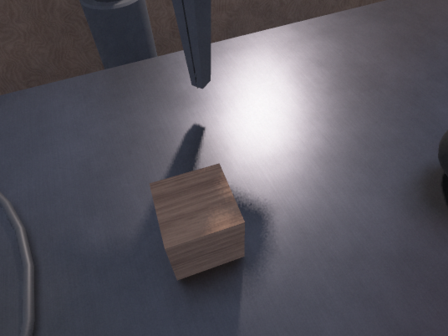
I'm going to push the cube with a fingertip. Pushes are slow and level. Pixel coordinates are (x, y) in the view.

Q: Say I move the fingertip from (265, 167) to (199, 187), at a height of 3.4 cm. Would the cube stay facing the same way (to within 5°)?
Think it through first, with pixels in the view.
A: In the view, it goes mostly left.
The center of mass is at (198, 221). Projected to the push's height, it's at (197, 213).
The push's line passes above the center of mass.
Pushing left, above the center of mass, turns it counterclockwise.
Answer: No
